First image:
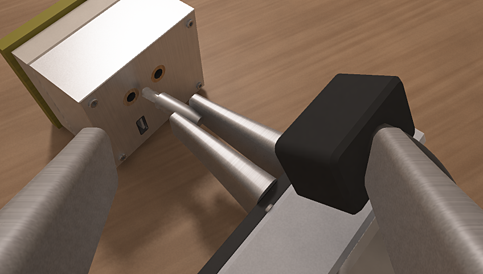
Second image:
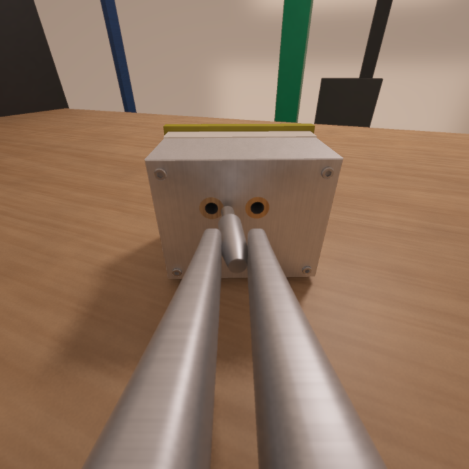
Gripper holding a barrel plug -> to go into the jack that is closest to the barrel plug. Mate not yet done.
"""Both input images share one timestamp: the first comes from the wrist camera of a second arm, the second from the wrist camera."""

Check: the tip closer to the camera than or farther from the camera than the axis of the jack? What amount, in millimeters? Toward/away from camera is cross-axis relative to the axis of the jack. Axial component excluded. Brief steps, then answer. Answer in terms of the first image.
The first image: tip at [144, 91], jack at [131, 97]
The second image: tip at [227, 210], jack at [211, 208]
Let g be the gap along the axis, d the offset away from the first image's camera, and s the offset downward in the first image
s ≈ -6.3 mm
In the first image it looks 3.4 mm out along the axis: 0.82 g + 0.58 d + 0.01 s = 3.4
In the second image it looks 6.6 mm across the axis (right is positive): 0.51 d - 0.86 s = 6.6
Solving: g = 2.6 mm, d = 2.3 mm
Final answer: Farther, 2.3 mm
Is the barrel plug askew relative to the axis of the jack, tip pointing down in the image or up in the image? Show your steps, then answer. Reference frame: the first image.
Tip at [144, 91]
30 mm back along its center line: [190, 116]
If it were straight, that would be at [187, 120]
The difference has a component of 5.2 px up in the image
At about 2.03 px/mm, that's 5.2 / 2.03 = 2.6 mm
Its tail end leans asin(2.6 / 30) = 5° that way, so its tip points down in the image
Final answer: Down
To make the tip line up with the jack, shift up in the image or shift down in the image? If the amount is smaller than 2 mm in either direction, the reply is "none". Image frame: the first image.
Down
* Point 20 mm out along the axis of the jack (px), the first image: [159, 116]
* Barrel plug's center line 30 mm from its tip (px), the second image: [235, 254]
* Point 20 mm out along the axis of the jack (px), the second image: [208, 233]
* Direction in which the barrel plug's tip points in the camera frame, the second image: [-0.11, -0.54, 0.83]
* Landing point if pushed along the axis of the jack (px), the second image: [227, 208]
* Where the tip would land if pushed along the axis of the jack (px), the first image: [140, 88]
